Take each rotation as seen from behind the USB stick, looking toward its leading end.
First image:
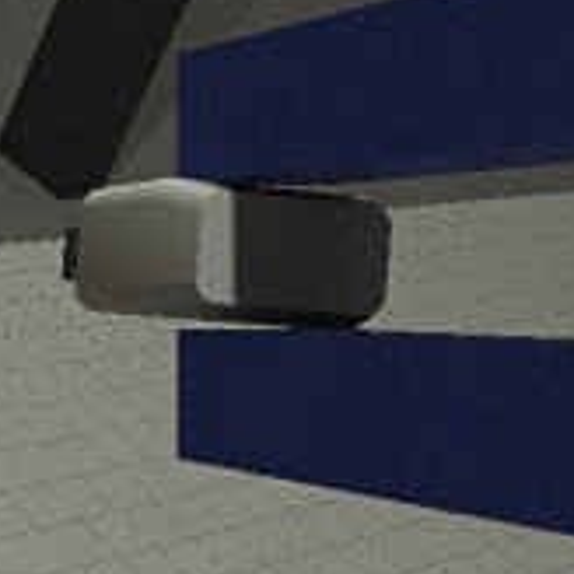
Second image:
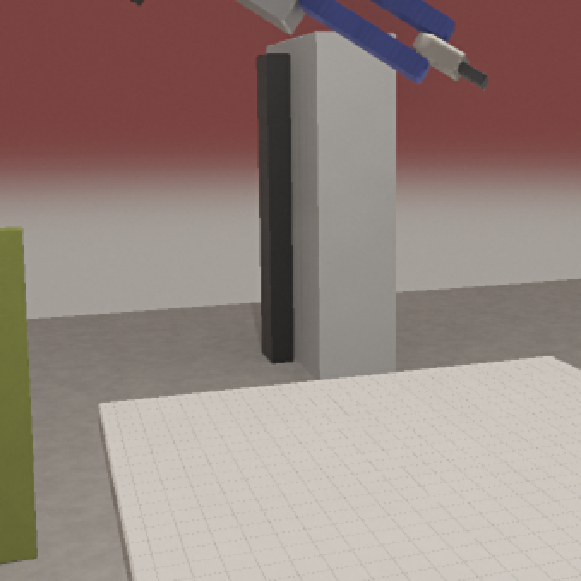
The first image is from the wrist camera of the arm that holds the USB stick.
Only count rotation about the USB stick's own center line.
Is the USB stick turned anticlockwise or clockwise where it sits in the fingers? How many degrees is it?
4.8 deg clockwise
